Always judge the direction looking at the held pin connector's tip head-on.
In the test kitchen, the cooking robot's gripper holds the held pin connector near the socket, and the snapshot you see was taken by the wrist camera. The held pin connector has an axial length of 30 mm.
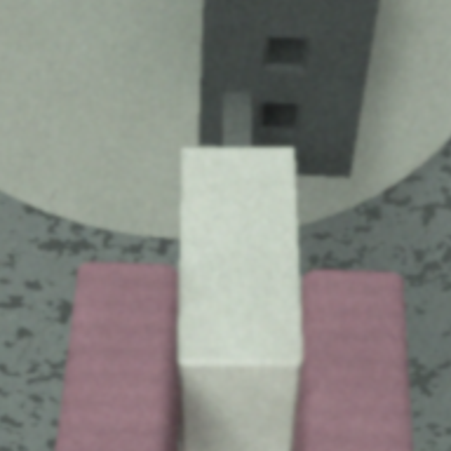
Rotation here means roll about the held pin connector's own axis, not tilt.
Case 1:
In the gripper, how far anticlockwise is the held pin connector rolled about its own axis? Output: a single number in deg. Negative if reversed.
0
